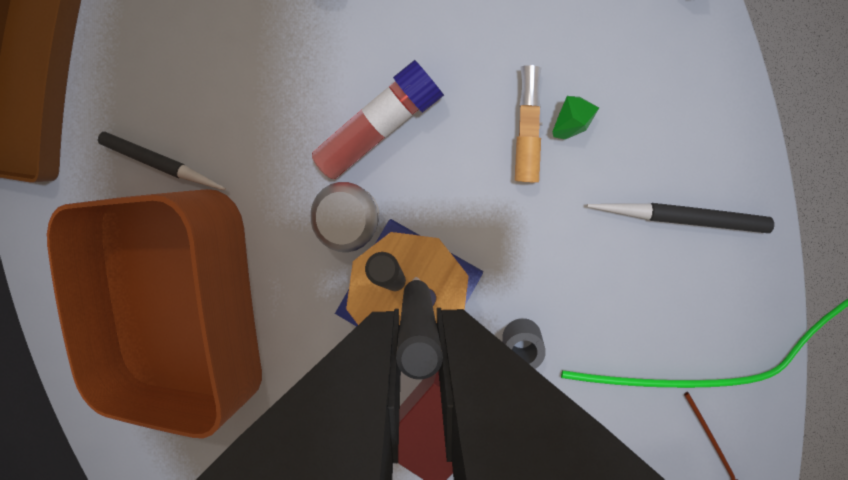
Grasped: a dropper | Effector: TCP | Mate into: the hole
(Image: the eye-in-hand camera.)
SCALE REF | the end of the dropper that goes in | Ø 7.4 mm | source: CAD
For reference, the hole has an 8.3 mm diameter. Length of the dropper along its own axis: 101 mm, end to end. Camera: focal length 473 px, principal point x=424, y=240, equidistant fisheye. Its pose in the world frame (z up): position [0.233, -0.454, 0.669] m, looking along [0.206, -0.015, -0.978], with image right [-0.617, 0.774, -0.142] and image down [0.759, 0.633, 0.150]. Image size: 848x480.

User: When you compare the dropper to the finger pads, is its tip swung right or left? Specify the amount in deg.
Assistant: 0 degrees
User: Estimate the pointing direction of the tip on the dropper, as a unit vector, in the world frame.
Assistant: [0.17, -0.07, -0.98]
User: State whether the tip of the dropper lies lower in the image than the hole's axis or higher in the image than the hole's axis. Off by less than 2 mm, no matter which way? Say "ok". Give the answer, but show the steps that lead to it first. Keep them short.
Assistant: Tip at x=416, y=278, hole at x=425, y=298
Gap along the axis ≈ 1.2 mm
Pushed straight in, it lands at x=416, y=278
Its miss has a component of 19.3 px up in the image
Scale that way ≈ 2.55 px/mm
Offset = 19.3 / 2.55 = 7.6 mm
Answer: higher
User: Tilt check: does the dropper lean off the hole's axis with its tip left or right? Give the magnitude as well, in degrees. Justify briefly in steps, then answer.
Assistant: Tip at x=416, y=278
50 mm back along its center line: x=417, y=304
If it were straight, that would be at x=415, y=270
The difference has a component of 1.4 px right
At about 3.51 px/mm, that's 1.4 / 3.51 = 0.4 mm
Its tail end leans asin(0.4 / 50) = 0° that way
Answer: 0 degrees
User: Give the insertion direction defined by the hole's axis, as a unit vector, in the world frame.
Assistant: [0.31, 0.05, -0.95]
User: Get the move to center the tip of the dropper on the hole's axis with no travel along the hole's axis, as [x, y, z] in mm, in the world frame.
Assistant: [3.2, 7.8, 1.5]
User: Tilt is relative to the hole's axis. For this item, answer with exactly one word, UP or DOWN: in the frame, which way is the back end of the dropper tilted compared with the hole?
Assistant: DOWN
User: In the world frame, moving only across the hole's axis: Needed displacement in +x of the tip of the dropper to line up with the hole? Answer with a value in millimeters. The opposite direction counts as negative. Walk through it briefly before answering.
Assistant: Move right ≈ 3.9 mm, along [-0.61, 0.77, -0.16]
Move down in the image ≈ 7.6 mm, along [0.73, 0.63, 0.27]
x: 3.9 × -0.61 + 7.6 × 0.73 = 3.2 mm
Answer: 3.2
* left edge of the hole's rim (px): x=415, y=298
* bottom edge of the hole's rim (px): x=425, y=308
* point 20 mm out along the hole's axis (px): x=426, y=297
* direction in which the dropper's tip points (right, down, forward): [-0.02, -0.06, 1.00]
